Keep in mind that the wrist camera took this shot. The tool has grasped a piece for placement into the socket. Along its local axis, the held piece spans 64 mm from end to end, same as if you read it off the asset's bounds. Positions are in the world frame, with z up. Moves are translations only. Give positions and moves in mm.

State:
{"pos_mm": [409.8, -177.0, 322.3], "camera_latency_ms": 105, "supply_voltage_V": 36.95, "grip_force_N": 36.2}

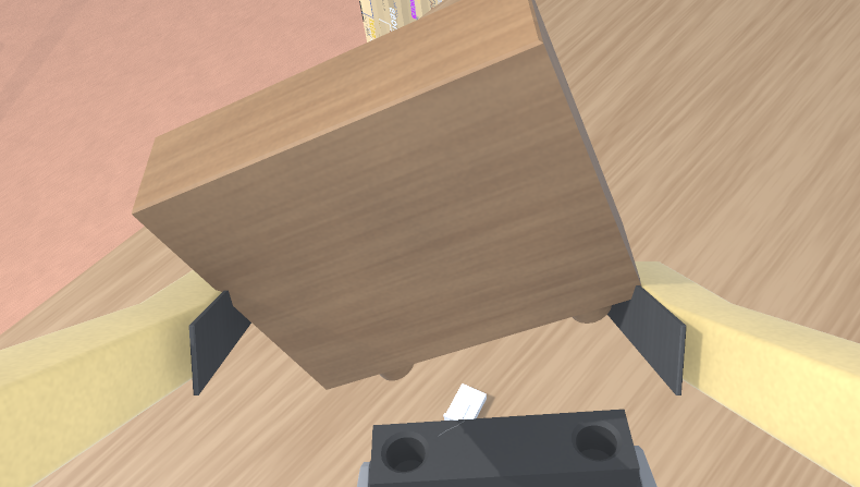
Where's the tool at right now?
[409.8, -177.0, 322.3]

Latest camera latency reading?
105 ms
